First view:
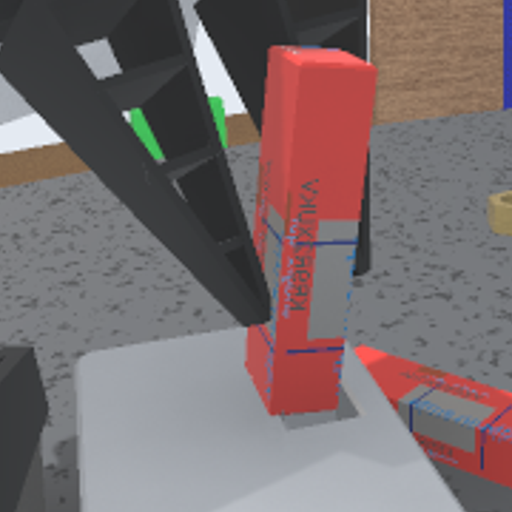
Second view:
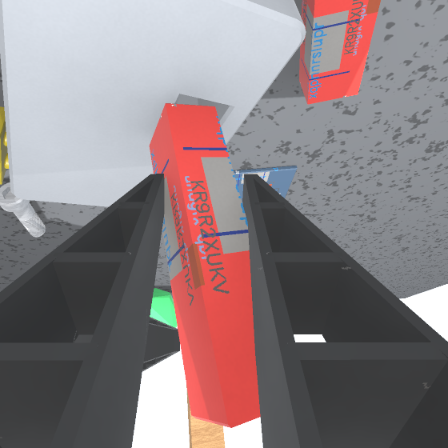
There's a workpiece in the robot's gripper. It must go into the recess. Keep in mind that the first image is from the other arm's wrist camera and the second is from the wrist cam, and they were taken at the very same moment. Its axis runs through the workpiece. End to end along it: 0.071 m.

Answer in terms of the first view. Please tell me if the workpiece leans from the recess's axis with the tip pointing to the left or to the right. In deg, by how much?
left, 9°
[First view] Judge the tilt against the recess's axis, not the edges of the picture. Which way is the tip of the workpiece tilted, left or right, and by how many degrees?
Left, 9 degrees
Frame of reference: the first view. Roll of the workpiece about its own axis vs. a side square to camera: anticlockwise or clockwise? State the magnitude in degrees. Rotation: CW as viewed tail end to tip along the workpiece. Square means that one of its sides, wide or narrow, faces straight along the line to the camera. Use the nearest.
anticlockwise, 19°
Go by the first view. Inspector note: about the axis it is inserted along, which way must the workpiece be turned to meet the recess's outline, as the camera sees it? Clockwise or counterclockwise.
clockwise
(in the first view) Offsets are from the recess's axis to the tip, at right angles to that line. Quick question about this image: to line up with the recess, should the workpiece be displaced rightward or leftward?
It should be displaced rightward.
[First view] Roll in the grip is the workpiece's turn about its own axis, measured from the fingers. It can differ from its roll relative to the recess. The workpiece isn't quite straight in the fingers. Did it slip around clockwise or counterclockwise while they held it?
It slipped around clockwise, 21 degrees.
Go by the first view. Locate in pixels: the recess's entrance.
(313, 396)
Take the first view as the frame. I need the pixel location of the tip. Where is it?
(289, 390)
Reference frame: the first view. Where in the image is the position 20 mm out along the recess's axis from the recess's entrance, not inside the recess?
(306, 312)
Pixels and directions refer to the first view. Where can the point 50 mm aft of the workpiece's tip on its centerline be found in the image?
(310, 164)
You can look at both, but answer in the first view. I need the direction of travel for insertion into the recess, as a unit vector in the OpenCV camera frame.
[0.02, 0.91, 0.42]
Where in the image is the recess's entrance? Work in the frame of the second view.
(193, 125)
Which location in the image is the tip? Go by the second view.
(180, 124)
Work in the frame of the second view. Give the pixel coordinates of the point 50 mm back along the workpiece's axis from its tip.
(217, 300)
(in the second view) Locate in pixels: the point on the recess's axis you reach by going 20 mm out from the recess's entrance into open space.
(198, 181)
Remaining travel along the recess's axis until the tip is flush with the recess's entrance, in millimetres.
1.8 mm
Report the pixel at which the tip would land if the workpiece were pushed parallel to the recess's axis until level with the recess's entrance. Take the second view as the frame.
(179, 120)
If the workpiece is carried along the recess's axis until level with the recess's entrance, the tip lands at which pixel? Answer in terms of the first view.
(289, 397)
